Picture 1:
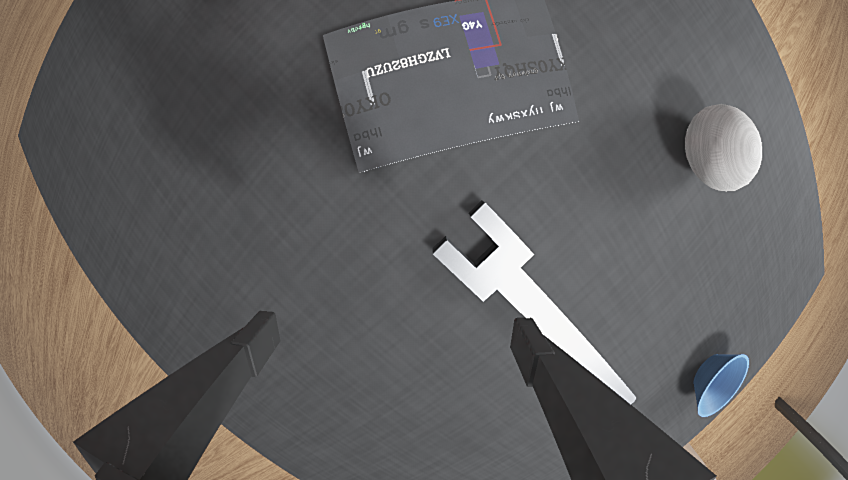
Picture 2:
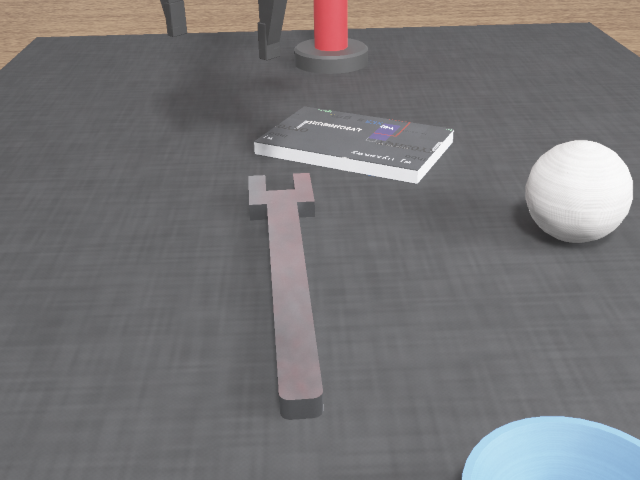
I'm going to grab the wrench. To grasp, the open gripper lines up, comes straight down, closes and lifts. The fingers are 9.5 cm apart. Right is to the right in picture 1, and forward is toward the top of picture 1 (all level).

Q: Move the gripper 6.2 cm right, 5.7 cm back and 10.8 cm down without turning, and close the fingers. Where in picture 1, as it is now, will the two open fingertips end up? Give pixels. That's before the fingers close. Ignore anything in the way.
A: (425, 322) and (545, 320)

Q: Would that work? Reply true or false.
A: false
